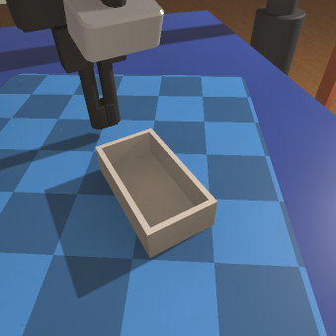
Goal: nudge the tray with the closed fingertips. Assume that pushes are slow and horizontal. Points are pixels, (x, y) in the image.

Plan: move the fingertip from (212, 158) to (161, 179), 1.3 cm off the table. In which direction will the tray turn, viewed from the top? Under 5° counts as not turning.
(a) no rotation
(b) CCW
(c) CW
a
